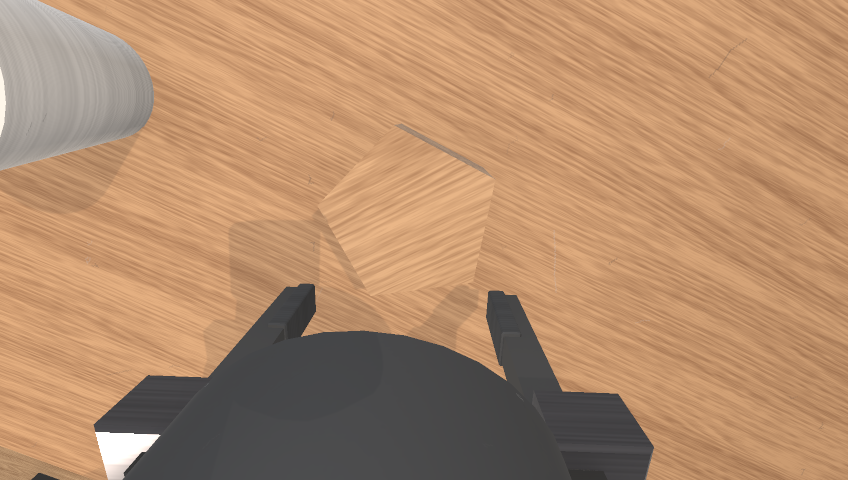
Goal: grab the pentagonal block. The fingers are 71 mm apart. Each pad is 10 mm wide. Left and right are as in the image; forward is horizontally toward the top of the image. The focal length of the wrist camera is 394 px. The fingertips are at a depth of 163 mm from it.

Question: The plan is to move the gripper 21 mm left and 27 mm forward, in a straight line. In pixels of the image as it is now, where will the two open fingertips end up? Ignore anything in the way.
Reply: (257, 234) and (436, 241)

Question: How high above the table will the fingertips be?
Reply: 33 mm

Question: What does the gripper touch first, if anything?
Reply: The pentagonal block

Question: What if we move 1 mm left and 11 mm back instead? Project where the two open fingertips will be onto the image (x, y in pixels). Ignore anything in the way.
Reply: (315, 322) and (483, 328)

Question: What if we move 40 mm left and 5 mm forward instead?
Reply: (219, 286) and (390, 293)
